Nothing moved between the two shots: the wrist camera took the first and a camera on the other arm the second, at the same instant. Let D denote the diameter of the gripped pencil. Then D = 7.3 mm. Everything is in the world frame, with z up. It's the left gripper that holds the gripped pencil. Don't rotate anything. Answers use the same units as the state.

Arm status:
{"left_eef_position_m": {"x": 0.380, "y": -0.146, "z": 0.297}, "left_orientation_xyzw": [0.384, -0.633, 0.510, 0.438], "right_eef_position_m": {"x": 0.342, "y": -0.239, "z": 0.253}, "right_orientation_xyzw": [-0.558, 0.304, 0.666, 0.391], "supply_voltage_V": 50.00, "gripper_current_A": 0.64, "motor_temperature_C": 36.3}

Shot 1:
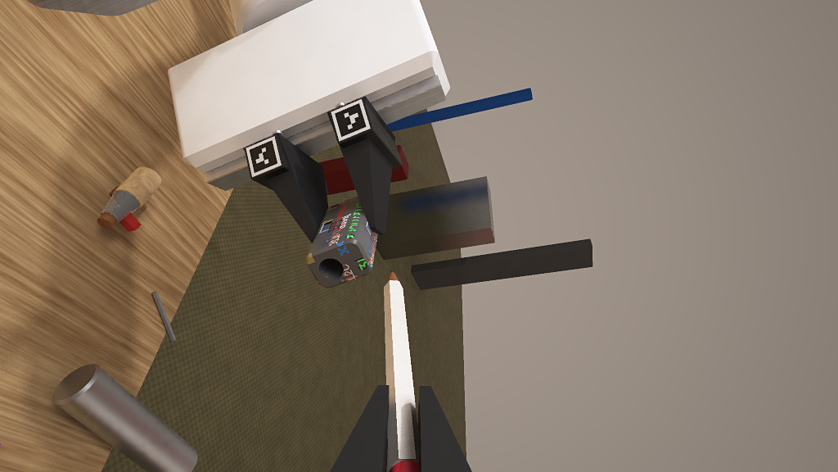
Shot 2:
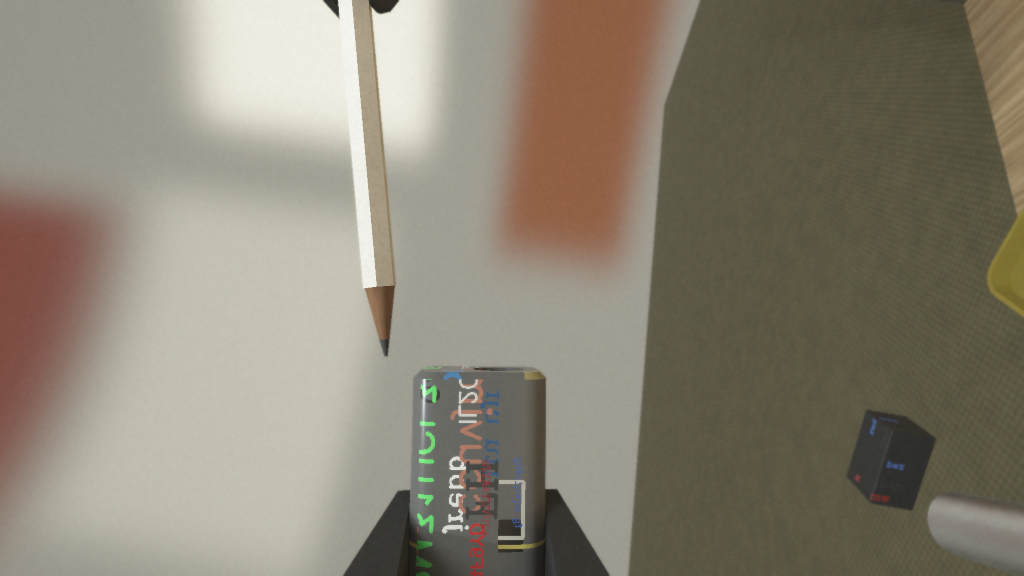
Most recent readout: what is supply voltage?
50.00 V
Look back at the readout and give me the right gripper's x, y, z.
{"x": 0.342, "y": -0.239, "z": 0.253}
